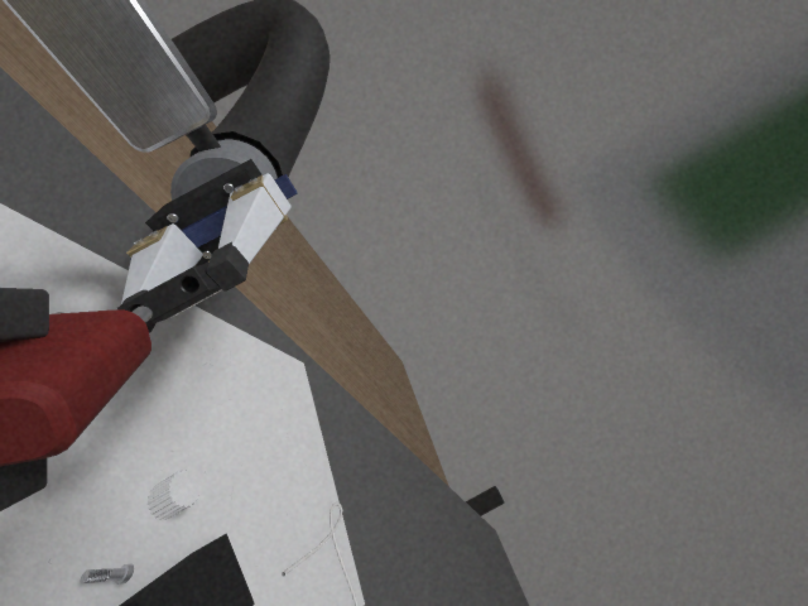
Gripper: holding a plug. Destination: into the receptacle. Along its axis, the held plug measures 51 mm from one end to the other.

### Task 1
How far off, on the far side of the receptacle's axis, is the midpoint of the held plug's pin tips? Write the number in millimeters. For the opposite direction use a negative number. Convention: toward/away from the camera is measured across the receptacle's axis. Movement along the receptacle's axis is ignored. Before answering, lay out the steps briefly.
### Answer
Tip at (104, 315), receptacle at (163, 298)
Gap along the axis ≈ 12.3 mm
Pushed straight in, it lands at (134, 307)
Its miss has a component of 30.7 px to the far side
Scale that way ≈ 3.25 px/mm
Offset = 30.7 / 3.25 = 9.4 mm
Final answer: 9.4

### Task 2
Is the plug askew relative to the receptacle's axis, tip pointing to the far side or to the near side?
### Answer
Far side

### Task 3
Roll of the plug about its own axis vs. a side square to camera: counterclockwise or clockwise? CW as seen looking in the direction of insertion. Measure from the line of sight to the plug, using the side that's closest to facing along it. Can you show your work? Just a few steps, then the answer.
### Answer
Across its tip, its midline runs from (102, 308) to (106, 322)
Square to the camera, that would run from (97, 310) to (111, 320)
So it's rolled about 34° clockwise
Final answer: Clockwise

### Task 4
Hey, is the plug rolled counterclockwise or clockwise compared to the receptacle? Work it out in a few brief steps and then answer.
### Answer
Across its tip, its midline runs from (102, 308) to (106, 322)
Matched to the receptacle, that would run from (98, 309) to (110, 321)
So it's rolled about 28° clockwise
Final answer: Clockwise

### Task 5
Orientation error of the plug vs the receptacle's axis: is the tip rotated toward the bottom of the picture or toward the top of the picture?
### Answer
Up

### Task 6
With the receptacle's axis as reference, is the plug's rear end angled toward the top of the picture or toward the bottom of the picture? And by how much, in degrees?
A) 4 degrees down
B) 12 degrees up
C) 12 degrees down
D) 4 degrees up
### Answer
C

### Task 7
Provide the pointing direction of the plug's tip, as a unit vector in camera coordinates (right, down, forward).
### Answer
[-0.31, -0.32, 0.89]

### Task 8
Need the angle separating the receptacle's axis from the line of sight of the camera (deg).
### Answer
31

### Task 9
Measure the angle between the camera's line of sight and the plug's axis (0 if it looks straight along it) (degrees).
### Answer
31
